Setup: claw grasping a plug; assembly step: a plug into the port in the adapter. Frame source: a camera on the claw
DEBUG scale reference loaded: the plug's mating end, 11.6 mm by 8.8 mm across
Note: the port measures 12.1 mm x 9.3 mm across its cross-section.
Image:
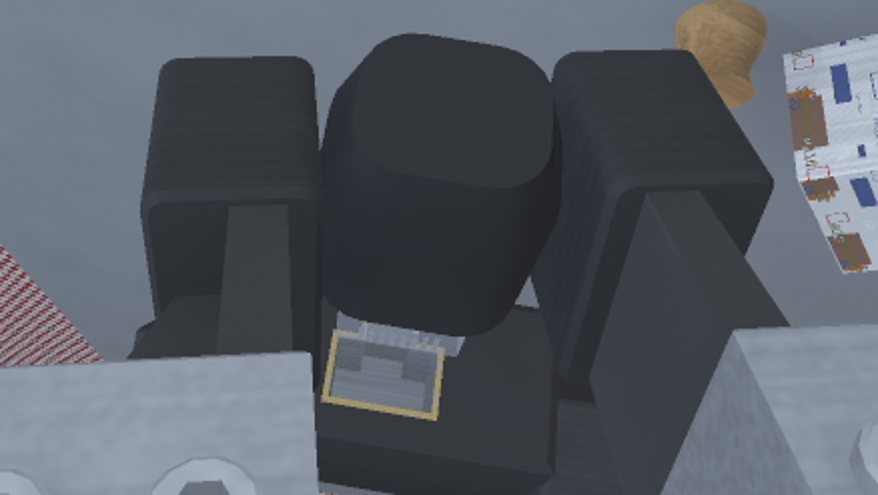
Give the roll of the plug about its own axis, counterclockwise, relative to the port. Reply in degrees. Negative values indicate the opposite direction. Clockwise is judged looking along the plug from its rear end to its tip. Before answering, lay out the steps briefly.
Across its tip, its midline runs from (340, 304) to (459, 324)
Matched to the port, that would run from (340, 304) to (459, 324)
So it's rolled about 0°
=> 0
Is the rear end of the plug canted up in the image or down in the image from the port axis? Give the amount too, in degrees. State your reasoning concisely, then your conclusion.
Tip at (400, 314)
30 mm back along its center line: (442, 154)
If it were straight, that would be at (435, 183)
The difference has a component of 28.8 px up in the image
At about 12.93 px/mm, that's 28.8 / 12.93 = 2.2 mm
Its rear end leans asin(2.2 / 30) = 4° that way, so its tip points down in the image
=> 4 deg up
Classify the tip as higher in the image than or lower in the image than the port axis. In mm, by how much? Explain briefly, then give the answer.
Tip at (400, 314), port at (384, 374)
Gap along the axis ≈ 22.9 mm
Pushed straight in, it lands at (384, 373)
Its miss has a component of 0.3 px up in the image
Scale that way ≈ 8.64 px/mm
Offset = 0.3 / 8.64 = 0.0 mm
=> 0.0 mm
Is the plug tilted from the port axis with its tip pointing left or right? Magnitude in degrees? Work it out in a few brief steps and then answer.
Tip at (400, 314)
30 mm back along its center line: (442, 154)
If it were straight, that would be at (435, 183)
The difference has a component of 8.5 px right
At about 14.24 px/mm, that's 8.5 / 14.24 = 0.6 mm
Its rear end leans asin(0.6 / 30) = 1° that way, so its tip points left
=> 1 deg left
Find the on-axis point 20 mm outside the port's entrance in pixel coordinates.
(397, 323)
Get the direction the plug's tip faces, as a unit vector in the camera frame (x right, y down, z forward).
[-0.07, 0.58, 0.81]
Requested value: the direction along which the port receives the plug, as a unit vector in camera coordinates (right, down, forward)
[-0.05, 0.52, 0.85]
